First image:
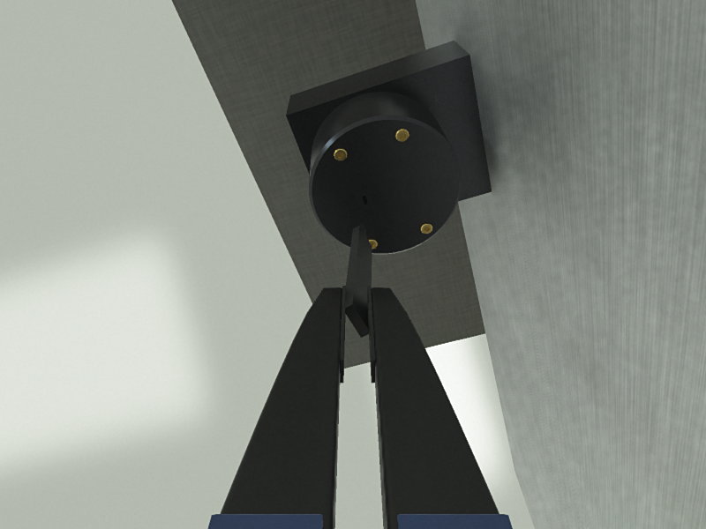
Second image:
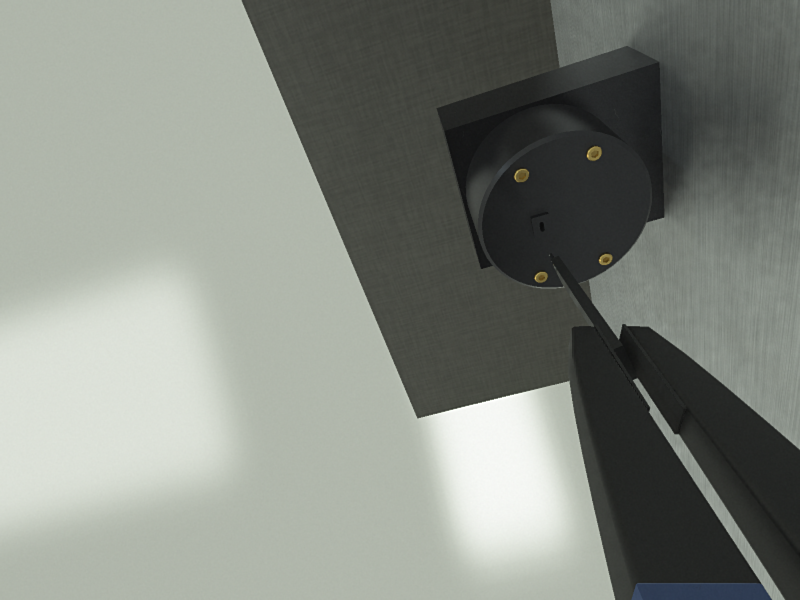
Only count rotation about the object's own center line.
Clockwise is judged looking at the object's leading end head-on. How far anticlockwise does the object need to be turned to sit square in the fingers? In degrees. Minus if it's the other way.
30

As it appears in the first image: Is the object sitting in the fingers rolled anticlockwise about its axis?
Yes

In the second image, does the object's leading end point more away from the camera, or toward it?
Away
